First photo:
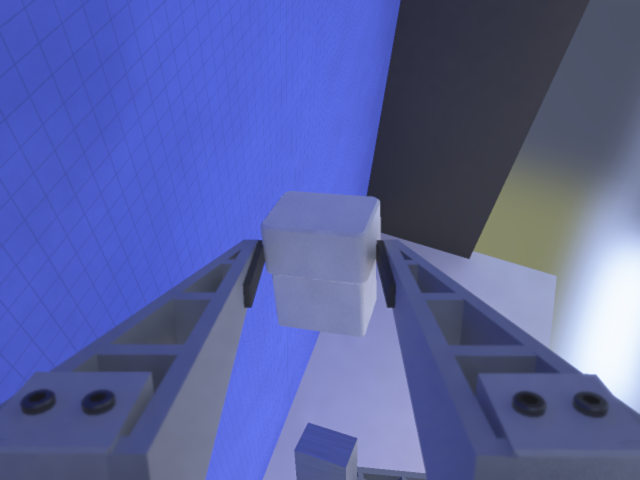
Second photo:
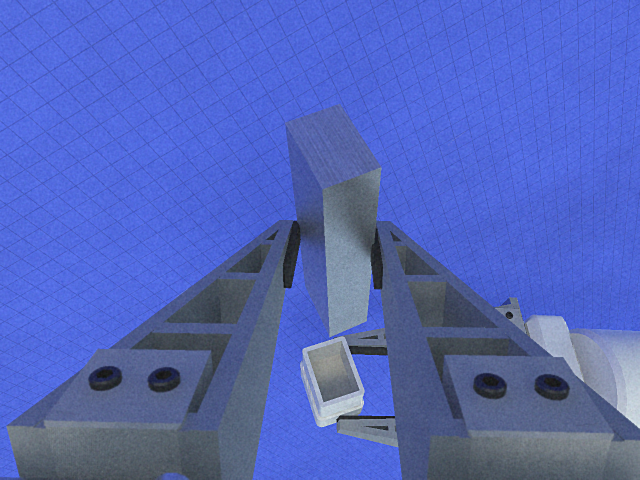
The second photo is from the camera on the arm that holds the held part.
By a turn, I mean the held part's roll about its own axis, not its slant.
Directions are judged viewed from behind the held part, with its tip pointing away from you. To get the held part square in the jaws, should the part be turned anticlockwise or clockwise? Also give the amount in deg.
26° clockwise
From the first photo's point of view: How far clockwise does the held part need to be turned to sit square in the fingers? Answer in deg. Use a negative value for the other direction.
-26
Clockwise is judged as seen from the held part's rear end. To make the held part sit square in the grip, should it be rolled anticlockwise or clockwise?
clockwise
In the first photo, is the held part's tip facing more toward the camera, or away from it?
toward
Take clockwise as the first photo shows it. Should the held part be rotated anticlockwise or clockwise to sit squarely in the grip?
anticlockwise
